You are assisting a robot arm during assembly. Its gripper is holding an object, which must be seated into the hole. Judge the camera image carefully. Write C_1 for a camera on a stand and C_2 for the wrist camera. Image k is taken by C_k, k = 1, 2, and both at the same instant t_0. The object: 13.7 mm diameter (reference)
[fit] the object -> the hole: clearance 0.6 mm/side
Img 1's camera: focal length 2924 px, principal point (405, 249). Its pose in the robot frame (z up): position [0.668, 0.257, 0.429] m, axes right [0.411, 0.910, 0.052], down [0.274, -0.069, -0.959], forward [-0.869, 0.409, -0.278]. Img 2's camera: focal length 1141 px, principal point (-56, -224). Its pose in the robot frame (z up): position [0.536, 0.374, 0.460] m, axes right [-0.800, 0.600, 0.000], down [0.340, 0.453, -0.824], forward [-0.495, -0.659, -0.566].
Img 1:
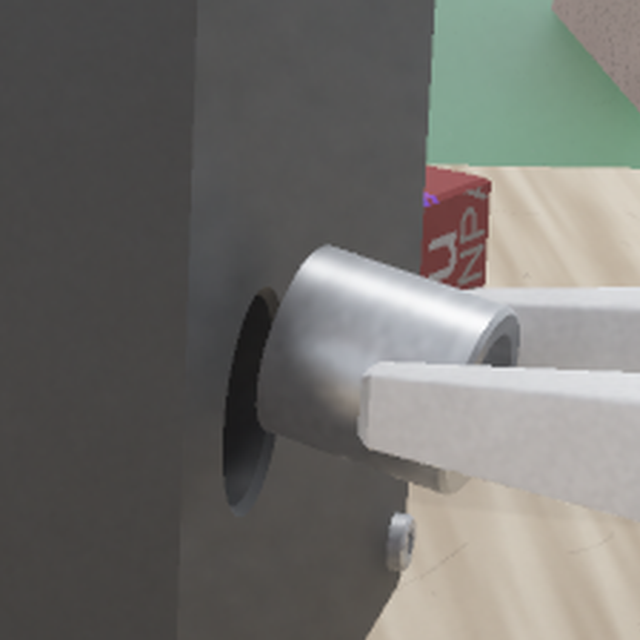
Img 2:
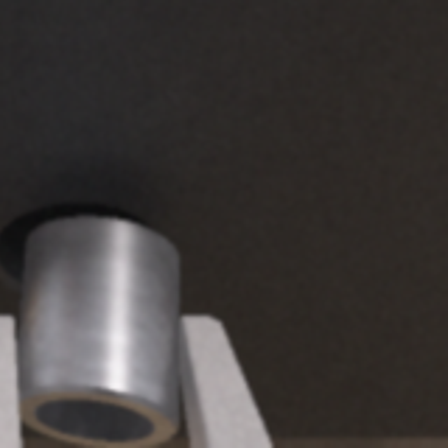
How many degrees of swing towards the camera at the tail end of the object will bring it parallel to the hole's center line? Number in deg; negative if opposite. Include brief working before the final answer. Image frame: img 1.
If it were straight, the object would be seen about 77° from end-on
It's seen about 72° from end-on
Its tail end leans 77 - 72 = 5° nearer to the camera, so its leading end points further from the camera
Answer: -5
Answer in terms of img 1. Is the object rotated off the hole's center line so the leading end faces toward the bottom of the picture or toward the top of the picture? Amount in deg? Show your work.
Leading end at (299, 338)
10 mm back along its center line: (429, 384)
If it were straight, that would be at (438, 355)
The difference has a component of 29.7 px toward the bottom of the picture
At about 14.47 px/mm, that's 29.7 / 14.47 = 2.1 mm
Its tail end leans asin(2.1 / 10) = 12° that way, so its leading end points toward the top of the picture
Answer: Up, 12°
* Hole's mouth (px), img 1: (254, 401)
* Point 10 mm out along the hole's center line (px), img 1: (393, 418)
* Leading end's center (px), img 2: (102, 252)
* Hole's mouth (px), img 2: (73, 254)
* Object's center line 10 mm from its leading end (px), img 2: (96, 368)
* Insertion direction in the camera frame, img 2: [0.00, -0.57, 0.82]
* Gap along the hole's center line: 2.5 mm
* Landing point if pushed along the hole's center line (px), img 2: (98, 227)
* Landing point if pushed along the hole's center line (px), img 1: (264, 334)
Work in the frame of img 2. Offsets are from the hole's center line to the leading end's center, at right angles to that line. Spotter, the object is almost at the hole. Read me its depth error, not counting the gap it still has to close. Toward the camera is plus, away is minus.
+4.0 mm
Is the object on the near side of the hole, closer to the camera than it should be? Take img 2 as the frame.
Yes
